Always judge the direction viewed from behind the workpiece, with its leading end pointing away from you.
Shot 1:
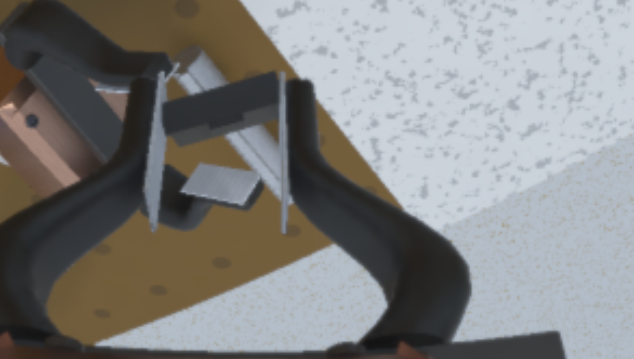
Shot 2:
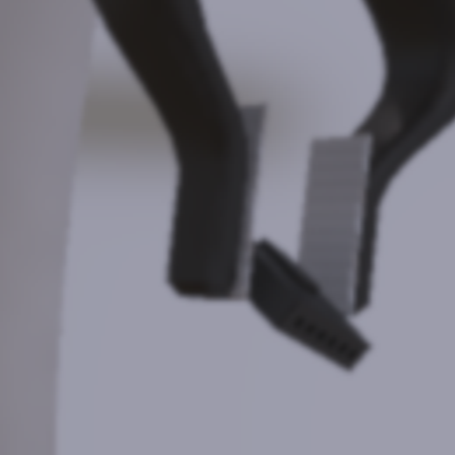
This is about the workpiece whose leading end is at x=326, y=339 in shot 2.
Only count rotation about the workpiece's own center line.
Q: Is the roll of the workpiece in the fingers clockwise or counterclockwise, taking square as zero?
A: Counterclockwise
